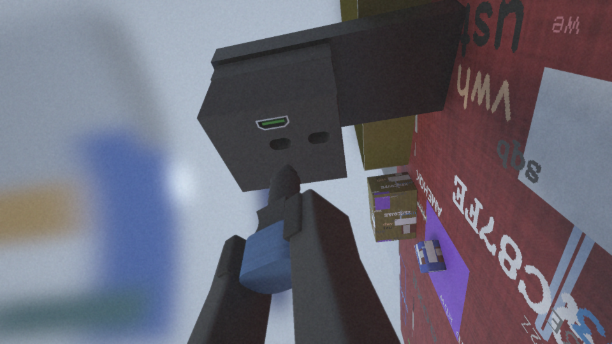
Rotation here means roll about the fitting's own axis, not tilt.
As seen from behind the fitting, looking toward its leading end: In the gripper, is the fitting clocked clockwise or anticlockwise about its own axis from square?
clockwise
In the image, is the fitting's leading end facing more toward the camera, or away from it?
away
